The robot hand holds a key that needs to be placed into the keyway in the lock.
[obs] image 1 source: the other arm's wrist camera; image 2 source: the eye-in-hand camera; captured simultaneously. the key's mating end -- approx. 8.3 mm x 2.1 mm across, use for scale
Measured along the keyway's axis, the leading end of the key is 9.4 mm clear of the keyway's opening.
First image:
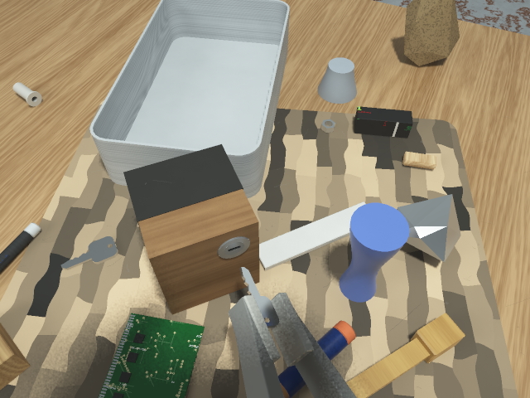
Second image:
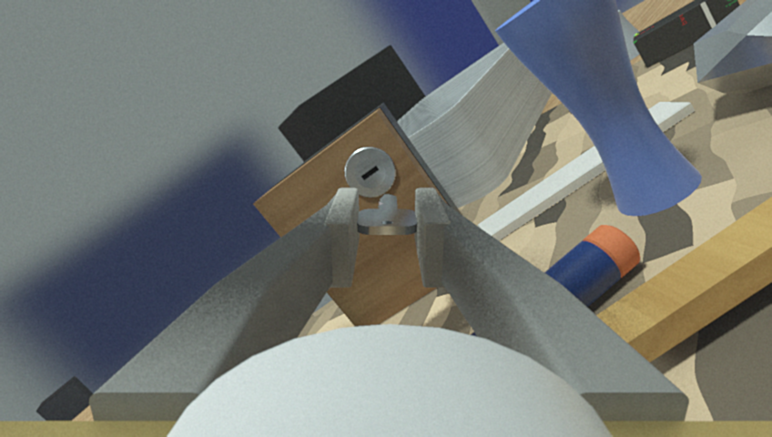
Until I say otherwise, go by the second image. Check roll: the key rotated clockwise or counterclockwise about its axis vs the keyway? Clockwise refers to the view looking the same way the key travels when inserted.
Clockwise

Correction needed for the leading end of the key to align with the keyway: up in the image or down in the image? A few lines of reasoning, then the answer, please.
Tip at (386, 196), keyway at (370, 173)
Gap along the axis ≈ 9.4 mm
Pushed straight in, it lands at (387, 191)
Its miss has a component of 18.8 px down in the image
Scale that way ≈ 2.13 px/mm
Offset = 18.8 / 2.13 = 8.8 mm
Answer: Up

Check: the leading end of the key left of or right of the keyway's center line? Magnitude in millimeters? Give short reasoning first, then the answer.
Tip at (386, 196), keyway at (370, 173)
Gap along the axis ≈ 9.4 mm
Pushed straight in, it lands at (387, 191)
Its miss has a component of 17.4 px right
Scale that way ≈ 2.17 px/mm
Offset = 17.4 / 2.17 = 8.0 mm
Answer: 8.0 mm right

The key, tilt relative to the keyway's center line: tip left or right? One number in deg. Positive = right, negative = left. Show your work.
Tip at (386, 196)
30 mm back along its center line: (387, 217)
If it were straight, that would be at (384, 216)
The difference has a component of 2.7 px right
At about 2.64 px/mm, that's 2.7 / 2.64 = 1.0 mm
Its back end leans asin(1.0 / 30) = 2° that way, so its tip points left
Answer: -2
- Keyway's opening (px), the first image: (234, 248)
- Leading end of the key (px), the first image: (241, 267)
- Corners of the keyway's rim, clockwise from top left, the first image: (228, 249), (240, 245), (240, 247), (228, 251)
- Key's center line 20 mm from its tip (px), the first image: (252, 292)
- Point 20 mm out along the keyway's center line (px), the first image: (244, 273)
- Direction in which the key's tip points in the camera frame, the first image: [-0.40, -0.75, 0.53]
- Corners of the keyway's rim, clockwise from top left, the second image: (360, 176), (376, 165), (379, 169), (364, 180)
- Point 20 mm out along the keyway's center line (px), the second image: (366, 182)
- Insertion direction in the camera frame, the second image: [0.03, -0.29, 0.96]
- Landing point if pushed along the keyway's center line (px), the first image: (237, 256)
